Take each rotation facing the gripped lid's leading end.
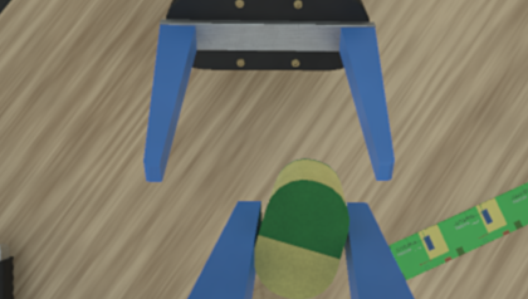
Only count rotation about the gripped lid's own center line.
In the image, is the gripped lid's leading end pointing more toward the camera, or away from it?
away
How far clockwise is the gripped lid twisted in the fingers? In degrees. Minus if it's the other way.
-15
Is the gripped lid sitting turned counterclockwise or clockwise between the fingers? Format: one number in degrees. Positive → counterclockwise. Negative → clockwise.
15
